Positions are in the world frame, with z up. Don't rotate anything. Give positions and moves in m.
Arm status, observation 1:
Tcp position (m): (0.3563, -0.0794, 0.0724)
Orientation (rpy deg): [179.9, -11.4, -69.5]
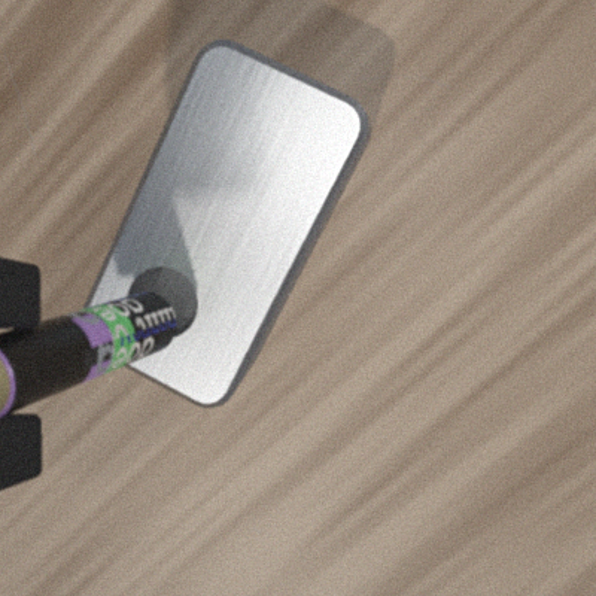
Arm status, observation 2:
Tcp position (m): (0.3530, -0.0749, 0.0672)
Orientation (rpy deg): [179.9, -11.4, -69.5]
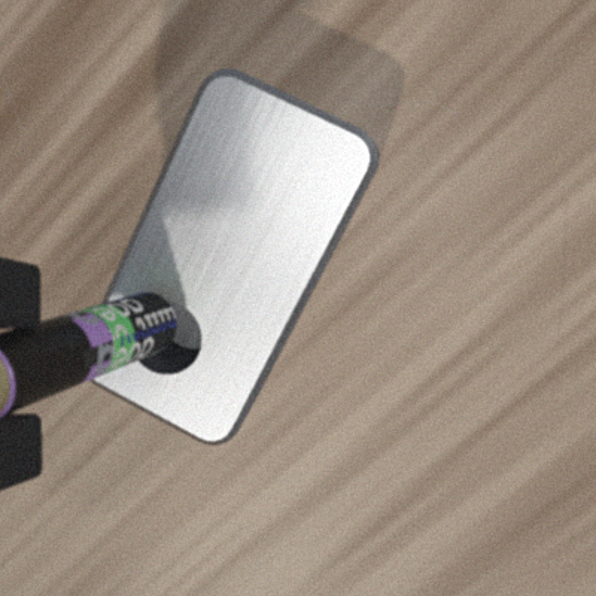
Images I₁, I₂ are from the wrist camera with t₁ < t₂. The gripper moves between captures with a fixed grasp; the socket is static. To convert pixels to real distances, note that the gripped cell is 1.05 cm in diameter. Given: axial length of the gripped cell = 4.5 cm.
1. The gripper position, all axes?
(0.3530, -0.0749, 0.0672)
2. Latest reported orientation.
[179.9, -11.4, -69.5]
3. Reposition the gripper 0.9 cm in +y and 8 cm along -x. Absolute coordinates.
(0.2730, -0.0659, 0.0672)
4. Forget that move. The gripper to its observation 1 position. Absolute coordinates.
(0.3563, -0.0794, 0.0724)
